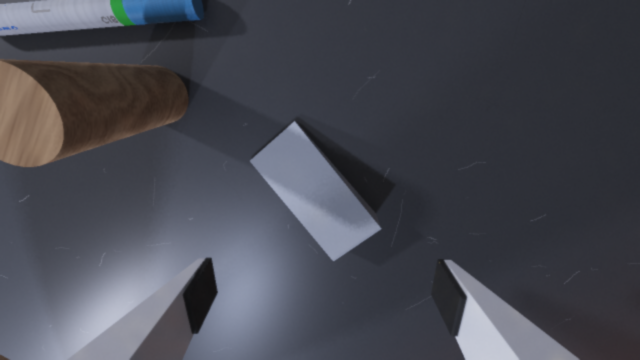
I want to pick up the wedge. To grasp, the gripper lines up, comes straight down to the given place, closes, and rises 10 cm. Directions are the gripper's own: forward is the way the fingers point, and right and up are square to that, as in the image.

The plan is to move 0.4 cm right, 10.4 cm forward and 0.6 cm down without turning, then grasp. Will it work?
No

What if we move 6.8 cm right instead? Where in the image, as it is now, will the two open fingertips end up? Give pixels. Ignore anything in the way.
[392, 276] and [615, 278]

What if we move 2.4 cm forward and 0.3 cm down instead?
[235, 246] and [413, 247]

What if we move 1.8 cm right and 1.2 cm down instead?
[263, 298] and [473, 300]

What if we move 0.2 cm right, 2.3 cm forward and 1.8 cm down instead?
[242, 272] and [415, 274]

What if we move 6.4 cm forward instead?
[254, 202] and [394, 202]

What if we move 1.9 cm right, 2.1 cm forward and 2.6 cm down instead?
[276, 288] and [448, 290]

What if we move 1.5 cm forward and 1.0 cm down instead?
[230, 269] and [417, 271]
